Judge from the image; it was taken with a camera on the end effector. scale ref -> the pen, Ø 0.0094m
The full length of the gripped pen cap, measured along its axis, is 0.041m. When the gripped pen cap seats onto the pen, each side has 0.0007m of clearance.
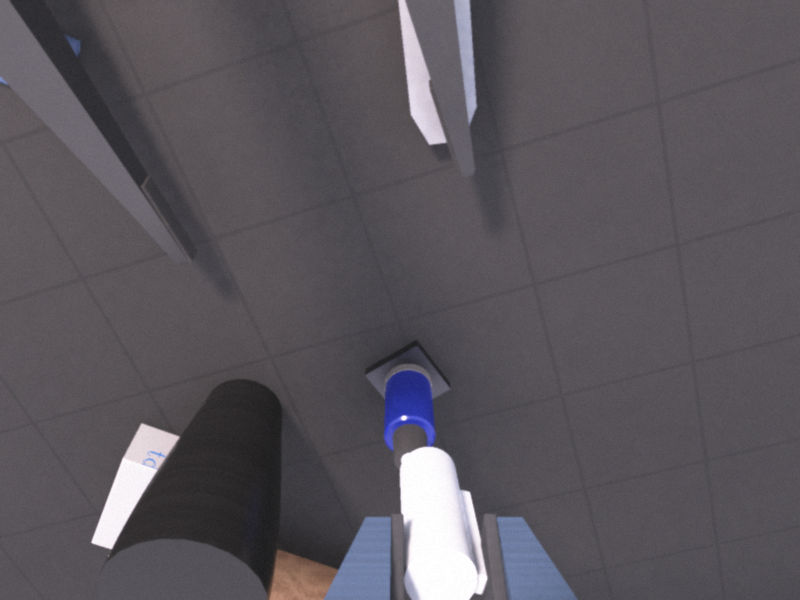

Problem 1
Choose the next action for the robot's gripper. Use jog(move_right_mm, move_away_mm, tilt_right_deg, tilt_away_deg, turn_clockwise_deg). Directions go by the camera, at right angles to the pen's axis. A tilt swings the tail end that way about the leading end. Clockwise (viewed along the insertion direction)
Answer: jog(-4.2, 2.8, -1, 13, 0)
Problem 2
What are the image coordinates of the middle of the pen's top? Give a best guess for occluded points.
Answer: (411, 476)
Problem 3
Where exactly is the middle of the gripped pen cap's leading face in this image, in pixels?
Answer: (427, 471)
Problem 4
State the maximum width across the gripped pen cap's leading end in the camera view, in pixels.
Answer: 55 px
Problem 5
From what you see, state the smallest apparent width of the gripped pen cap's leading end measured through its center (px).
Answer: 50 px
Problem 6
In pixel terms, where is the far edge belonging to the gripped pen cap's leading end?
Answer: (429, 496)
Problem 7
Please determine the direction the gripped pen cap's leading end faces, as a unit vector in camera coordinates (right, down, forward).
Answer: [-0.02, -0.24, 0.97]
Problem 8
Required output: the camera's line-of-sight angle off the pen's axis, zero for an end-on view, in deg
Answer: 42°
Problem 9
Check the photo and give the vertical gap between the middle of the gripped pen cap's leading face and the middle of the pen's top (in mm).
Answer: 2 mm
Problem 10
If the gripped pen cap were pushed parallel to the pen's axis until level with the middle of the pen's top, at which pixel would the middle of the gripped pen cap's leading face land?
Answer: (427, 467)
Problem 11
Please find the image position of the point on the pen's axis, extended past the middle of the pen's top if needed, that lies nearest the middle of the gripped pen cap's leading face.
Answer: (411, 481)
